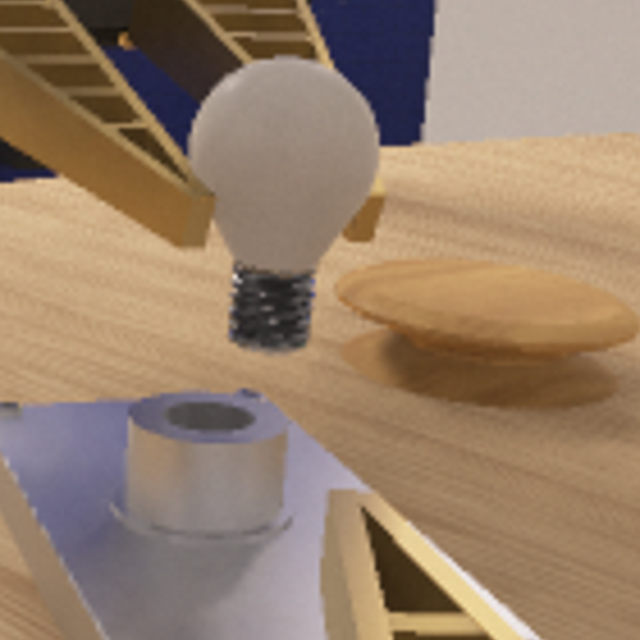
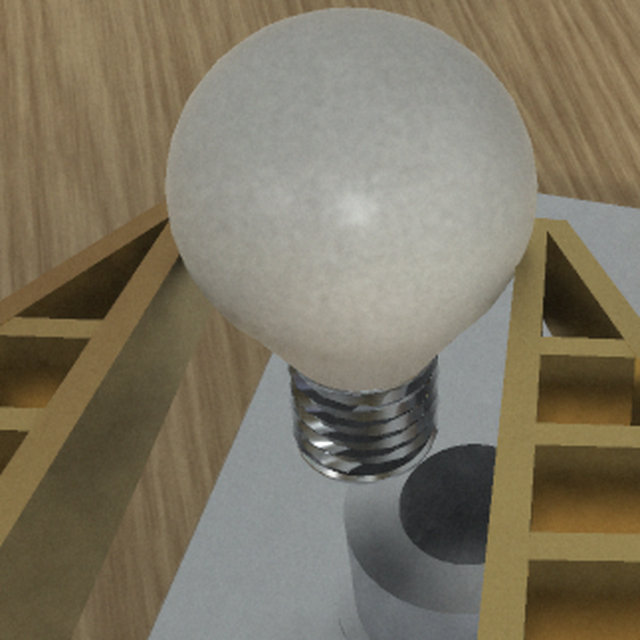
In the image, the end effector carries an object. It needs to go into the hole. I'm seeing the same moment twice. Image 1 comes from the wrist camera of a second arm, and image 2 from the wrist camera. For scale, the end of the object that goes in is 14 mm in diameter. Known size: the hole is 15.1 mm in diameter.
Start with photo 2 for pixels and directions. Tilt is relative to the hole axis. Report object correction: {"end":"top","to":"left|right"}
{"end":"top","to":"left"}
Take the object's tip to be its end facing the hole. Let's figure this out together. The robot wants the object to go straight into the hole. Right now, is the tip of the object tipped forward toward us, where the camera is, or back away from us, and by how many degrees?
Forward toward us, 3 degrees.
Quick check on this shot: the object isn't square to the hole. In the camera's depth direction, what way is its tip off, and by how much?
Toward the camera, 3°
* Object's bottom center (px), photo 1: (268, 340)
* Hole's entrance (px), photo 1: (208, 416)
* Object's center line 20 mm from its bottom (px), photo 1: (278, 222)
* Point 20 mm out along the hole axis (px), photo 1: (216, 297)
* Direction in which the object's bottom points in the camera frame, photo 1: [-0.10, 0.90, 0.43]
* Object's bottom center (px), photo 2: (366, 432)
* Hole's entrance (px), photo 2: (471, 502)
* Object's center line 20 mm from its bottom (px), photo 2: (361, 287)
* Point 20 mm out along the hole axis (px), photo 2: (469, 385)
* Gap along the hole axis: 12 mm
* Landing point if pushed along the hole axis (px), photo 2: (374, 500)
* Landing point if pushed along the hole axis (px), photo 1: (262, 410)
